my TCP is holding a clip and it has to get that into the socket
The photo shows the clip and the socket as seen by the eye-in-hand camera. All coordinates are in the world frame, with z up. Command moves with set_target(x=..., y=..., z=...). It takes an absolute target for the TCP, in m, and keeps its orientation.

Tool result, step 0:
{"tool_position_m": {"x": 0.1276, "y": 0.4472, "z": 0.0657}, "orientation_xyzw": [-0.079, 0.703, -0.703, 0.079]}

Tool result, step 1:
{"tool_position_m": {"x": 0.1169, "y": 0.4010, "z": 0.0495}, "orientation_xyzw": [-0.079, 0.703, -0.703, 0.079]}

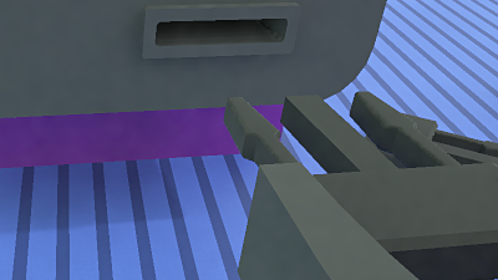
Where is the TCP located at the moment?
{"x": 0.1169, "y": 0.4010, "z": 0.0495}
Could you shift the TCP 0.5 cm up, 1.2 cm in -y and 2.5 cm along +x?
set_target(x=0.1419, y=0.3890, z=0.0545)
